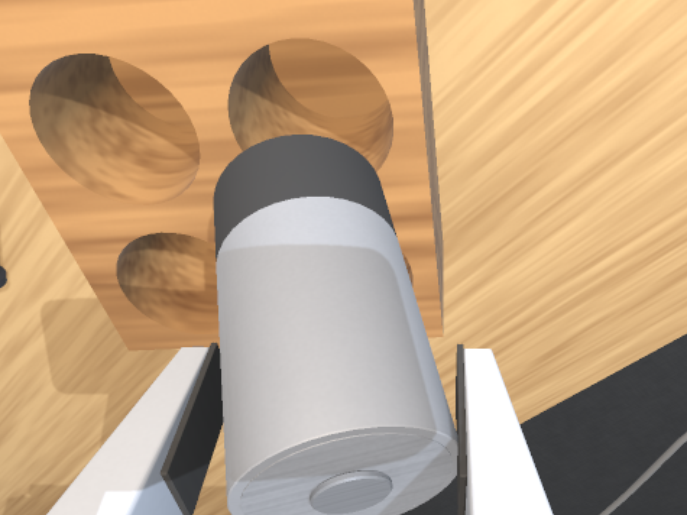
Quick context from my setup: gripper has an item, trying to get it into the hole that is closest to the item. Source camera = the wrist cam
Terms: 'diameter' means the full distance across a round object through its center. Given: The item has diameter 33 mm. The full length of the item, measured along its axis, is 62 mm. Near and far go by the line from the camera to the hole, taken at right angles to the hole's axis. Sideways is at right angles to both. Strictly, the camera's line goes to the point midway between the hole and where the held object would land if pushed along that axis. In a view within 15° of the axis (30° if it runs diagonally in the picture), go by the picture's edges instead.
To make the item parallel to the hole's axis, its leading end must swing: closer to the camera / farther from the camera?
farther

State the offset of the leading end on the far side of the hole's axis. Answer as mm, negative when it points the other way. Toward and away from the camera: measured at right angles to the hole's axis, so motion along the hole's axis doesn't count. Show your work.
Leading end at (300, 204), hole at (311, 123)
Gap along the axis ≈ 19.9 mm
Pushed straight in, it lands at (316, 155)
Its miss has a component of 28.2 px farther from the camera
Scale that way ≈ 4.07 px/mm
Offset = 28.2 / 4.07 = 6.9 mm
So: 6.9

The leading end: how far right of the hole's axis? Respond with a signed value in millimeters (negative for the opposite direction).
3.1

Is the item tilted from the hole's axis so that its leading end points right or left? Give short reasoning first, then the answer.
Leading end at (300, 204)
50 mm back along its center line: (339, 420)
If it were straight, that would be at (239, 398)
The difference has a component of 103.6 px right
At about 6.96 px/mm, that's 103.6 / 6.96 = 14.9 mm
Its tail end leans asin(14.9 / 50) = 17° that way, so its leading end points left
So: left
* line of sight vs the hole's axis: 28°
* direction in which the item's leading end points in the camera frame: [-0.25, -0.76, 0.60]
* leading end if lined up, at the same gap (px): (295, 170)
